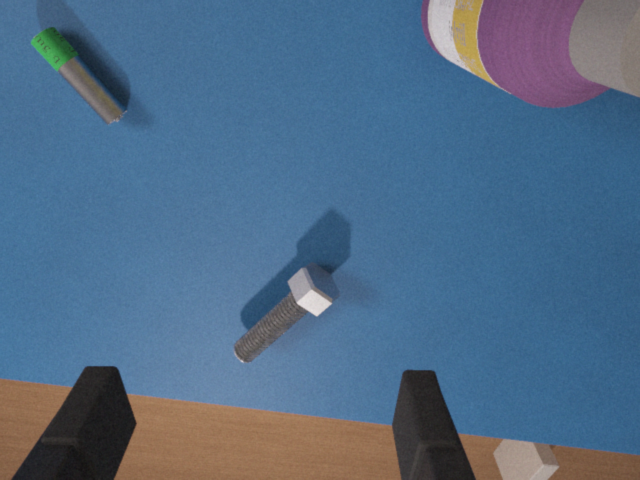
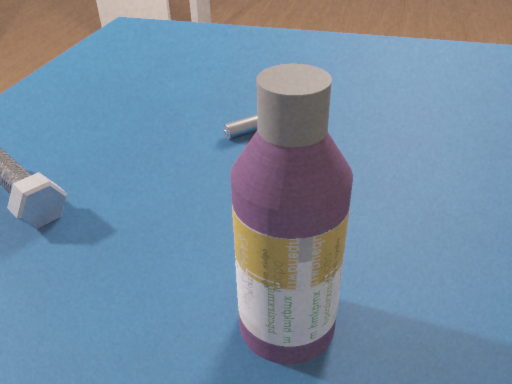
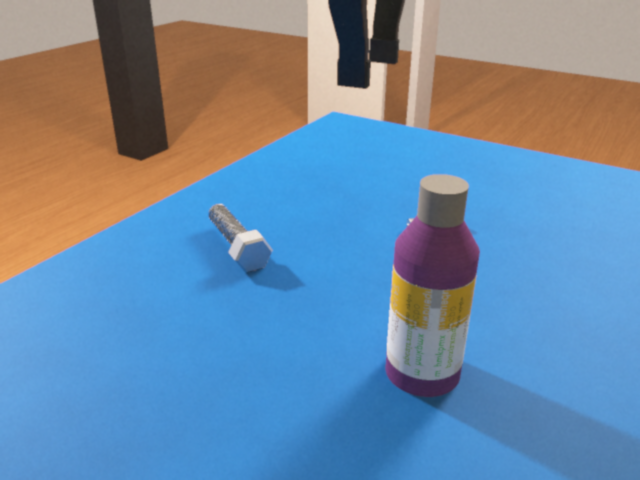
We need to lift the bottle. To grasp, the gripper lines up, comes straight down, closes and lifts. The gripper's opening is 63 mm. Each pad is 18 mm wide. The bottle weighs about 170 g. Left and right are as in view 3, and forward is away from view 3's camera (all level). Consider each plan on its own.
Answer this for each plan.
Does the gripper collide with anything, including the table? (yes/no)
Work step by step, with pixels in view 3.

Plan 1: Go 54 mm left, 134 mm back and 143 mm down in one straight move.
Path of the gripper's tip: [369, 73] to [290, 351]
Height above the table: 178 mm to 34 mm
After 136 mm, the body of the gripper hits the bottle at [468, 188].
Answer: yes

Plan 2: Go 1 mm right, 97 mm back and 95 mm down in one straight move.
Path of the gripper's tip: [369, 73] to [374, 257]
Height above the table: 178 mm to 83 mm
Nothing is in the way.
Answer: no

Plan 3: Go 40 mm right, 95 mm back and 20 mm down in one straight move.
Path of the gripper's tip: [369, 73] to [445, 148]
Height above the table: 178 mm to 158 mm
Nothing is in the way.
Answer: no

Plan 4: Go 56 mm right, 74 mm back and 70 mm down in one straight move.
Path of the gripper's tip: [369, 73] to [456, 207]
Height above the table: 178 mm to 108 mm
After 91 mm, a finger hits the bottle at [439, 174].
Answer: yes

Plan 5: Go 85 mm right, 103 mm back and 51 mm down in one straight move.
Path of the gripper's tip: [369, 73] to [516, 201]
Height above the table: 178 mm to 127 mm
After 100 mm, a finger hits the bottle at [438, 177].
Answer: yes
